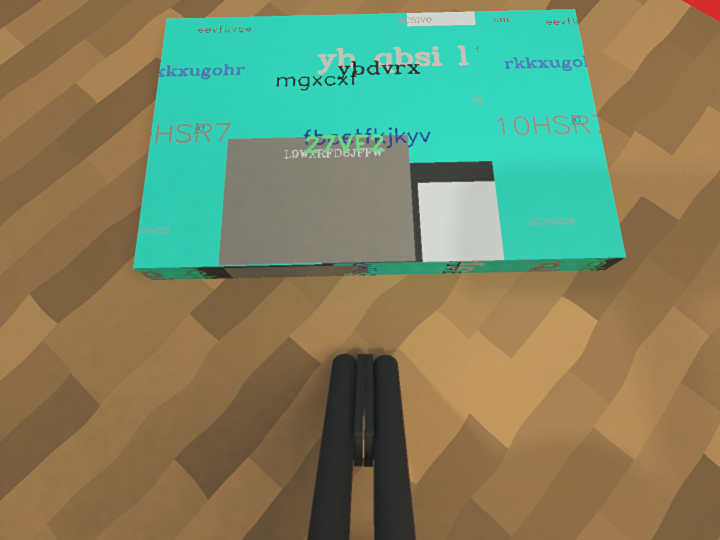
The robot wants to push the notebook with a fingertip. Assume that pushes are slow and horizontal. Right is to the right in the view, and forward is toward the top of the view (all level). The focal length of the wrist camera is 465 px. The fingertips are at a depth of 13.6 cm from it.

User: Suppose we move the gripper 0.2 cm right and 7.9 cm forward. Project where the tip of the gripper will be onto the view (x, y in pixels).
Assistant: (370, 133)

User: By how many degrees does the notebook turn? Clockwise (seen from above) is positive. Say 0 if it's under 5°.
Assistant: 0

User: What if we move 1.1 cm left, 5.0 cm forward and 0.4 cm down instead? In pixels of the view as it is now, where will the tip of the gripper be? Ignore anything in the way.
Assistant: (332, 216)

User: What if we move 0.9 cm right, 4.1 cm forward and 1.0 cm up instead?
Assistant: (394, 224)

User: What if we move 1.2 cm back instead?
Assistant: (366, 411)

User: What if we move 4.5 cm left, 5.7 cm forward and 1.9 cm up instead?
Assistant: (209, 162)

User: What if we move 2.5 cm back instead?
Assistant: (365, 459)
